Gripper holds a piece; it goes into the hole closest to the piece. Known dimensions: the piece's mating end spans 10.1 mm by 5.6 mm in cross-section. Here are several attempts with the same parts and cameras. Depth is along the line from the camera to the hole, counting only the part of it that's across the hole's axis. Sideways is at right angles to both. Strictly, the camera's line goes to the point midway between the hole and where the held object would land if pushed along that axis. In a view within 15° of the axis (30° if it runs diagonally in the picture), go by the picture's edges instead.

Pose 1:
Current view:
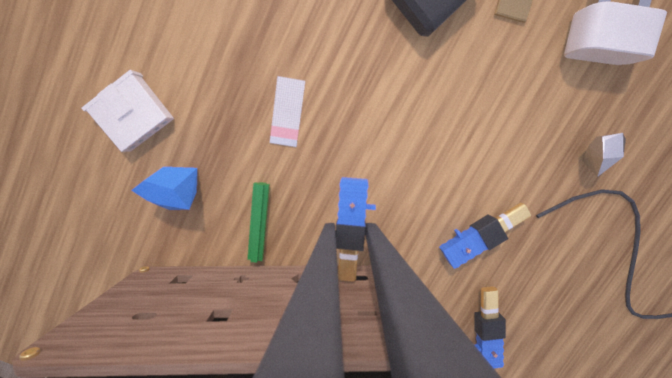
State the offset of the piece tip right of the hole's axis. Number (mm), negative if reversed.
-7.1
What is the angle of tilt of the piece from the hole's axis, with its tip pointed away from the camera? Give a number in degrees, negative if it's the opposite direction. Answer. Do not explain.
1
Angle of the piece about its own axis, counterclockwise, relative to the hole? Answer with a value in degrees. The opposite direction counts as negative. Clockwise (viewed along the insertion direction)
-8
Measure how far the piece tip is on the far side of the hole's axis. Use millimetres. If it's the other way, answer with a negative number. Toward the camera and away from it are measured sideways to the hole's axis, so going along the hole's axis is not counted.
-6.6
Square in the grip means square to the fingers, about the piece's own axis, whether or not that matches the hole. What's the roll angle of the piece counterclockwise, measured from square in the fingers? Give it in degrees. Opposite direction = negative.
-8
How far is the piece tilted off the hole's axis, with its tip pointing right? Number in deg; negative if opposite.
-3
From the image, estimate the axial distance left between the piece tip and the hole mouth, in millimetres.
2.8

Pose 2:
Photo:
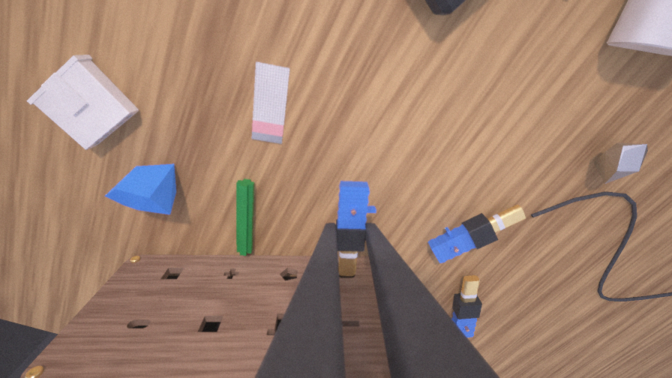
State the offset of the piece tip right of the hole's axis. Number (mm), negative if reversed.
0.2
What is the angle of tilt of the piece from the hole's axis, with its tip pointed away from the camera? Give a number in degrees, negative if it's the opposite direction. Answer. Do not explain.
-2
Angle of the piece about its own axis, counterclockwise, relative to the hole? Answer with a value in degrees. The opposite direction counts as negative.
0
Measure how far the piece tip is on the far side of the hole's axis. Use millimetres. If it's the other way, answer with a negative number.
-3.0
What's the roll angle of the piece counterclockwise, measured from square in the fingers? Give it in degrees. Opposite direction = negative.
0
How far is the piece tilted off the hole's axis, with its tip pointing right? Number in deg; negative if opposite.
-1
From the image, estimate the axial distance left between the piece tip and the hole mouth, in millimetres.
4.2

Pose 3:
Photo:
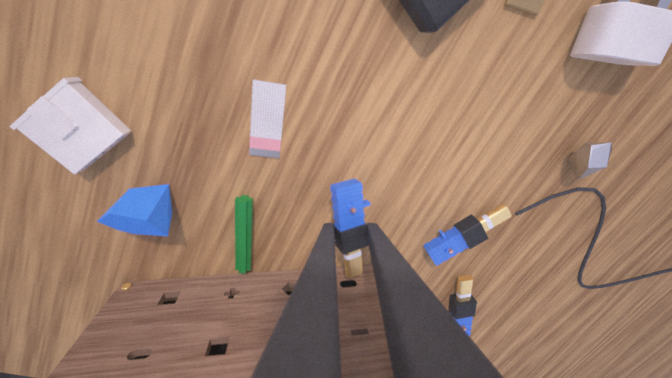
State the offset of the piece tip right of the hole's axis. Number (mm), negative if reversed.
3.2
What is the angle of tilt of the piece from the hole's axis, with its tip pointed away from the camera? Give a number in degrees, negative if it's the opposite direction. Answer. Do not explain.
0
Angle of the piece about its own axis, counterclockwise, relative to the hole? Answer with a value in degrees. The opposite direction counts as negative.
17
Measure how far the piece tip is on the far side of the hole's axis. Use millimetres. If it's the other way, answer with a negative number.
-2.7
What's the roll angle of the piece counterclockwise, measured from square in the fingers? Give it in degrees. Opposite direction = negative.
22
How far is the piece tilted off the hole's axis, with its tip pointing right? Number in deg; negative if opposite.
7
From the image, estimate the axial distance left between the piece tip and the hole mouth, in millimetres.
10.6

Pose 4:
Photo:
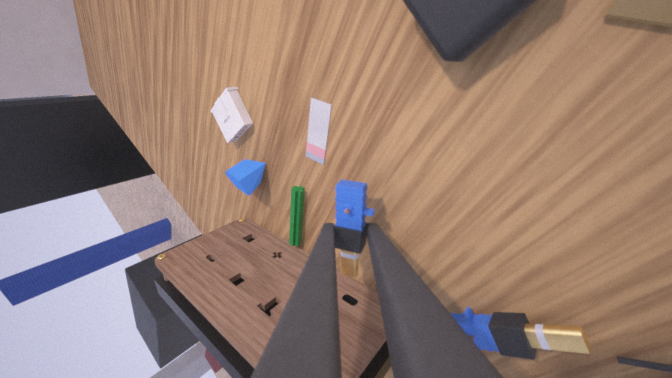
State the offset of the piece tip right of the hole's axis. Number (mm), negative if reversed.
-1.2
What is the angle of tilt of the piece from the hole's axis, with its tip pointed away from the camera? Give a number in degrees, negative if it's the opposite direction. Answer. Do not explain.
-1
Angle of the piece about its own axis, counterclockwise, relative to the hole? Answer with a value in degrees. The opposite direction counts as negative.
18
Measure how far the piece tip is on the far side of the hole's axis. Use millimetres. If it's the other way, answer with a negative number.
-1.3
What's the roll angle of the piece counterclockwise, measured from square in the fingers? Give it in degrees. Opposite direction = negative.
-23
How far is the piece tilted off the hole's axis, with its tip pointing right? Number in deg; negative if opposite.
1
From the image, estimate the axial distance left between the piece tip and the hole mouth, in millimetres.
22.3

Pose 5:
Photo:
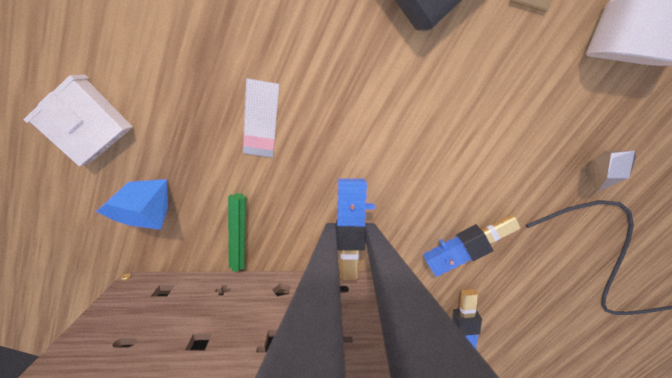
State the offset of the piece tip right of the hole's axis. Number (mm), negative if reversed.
4.8
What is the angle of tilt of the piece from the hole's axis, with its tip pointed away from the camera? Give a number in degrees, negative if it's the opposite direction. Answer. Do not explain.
-8
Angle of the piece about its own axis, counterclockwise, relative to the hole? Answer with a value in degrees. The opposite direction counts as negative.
0
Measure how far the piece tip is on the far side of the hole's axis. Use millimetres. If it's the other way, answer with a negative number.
-1.9
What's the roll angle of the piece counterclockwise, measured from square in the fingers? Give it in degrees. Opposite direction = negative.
0
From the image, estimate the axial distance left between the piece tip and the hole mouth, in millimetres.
10.5

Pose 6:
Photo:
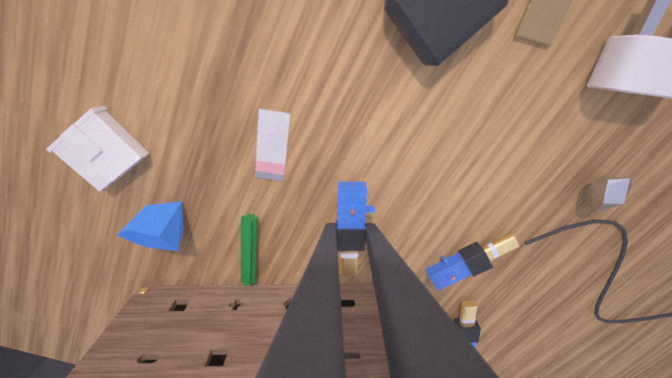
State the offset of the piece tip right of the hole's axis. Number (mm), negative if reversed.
0.0
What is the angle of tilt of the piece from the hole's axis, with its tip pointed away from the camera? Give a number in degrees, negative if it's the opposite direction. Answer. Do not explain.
0
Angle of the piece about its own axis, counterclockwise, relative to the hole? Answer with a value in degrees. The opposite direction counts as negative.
0
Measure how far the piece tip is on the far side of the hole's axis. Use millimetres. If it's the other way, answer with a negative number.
0.0
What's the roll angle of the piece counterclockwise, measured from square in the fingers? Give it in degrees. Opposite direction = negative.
0
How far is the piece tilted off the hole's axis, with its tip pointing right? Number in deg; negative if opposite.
0
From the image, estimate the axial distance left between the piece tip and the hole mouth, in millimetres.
24.4

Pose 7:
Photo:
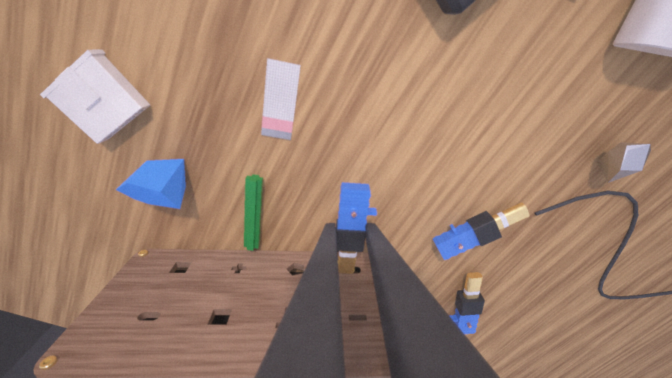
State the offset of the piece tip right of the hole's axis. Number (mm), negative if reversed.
-4.0
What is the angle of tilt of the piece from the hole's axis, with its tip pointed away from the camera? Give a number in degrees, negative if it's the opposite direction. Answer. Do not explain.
2
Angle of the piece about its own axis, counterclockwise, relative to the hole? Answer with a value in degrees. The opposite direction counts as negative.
-2
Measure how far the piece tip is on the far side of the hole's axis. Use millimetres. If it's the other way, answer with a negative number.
-4.2
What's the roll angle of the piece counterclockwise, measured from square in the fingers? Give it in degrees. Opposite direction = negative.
-2
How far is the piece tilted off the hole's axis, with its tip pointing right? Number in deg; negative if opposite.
-2
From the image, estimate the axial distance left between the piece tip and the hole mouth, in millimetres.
3.0

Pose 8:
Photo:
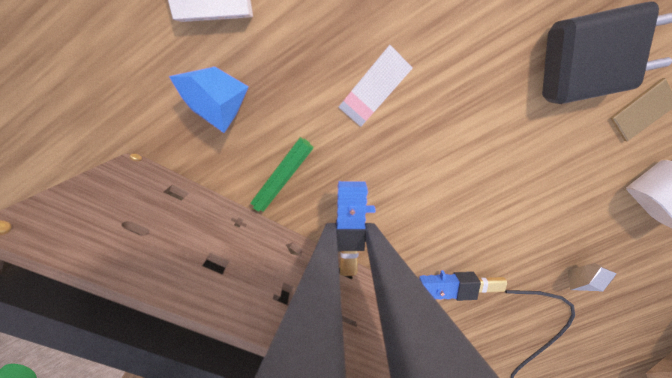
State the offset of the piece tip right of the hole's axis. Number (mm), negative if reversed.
1.1
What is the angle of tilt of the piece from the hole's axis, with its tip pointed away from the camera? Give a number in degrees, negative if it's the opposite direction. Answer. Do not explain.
16
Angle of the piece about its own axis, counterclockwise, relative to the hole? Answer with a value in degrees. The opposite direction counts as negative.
1
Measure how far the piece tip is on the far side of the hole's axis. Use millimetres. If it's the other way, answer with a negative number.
-1.3
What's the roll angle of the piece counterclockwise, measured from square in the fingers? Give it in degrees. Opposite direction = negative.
0
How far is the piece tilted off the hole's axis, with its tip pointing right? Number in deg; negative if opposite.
27
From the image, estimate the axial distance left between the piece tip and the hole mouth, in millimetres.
2.6
